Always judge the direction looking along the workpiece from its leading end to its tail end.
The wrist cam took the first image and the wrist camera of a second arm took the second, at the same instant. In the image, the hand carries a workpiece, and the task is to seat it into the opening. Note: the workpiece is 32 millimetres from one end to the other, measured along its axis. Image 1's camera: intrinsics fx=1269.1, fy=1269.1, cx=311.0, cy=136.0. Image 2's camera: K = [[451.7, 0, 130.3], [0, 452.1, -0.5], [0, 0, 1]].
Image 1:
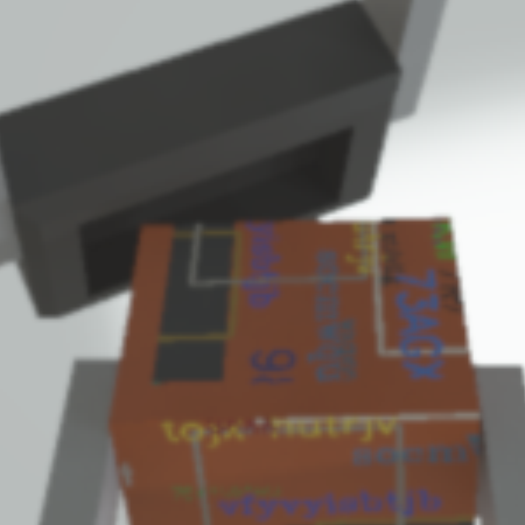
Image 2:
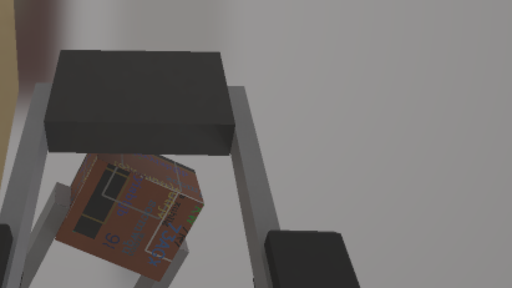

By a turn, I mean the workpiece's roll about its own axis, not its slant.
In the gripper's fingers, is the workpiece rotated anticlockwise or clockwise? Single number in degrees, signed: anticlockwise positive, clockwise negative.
-3
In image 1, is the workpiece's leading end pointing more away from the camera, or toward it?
Away
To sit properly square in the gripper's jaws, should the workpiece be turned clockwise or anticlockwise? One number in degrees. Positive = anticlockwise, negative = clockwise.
+3
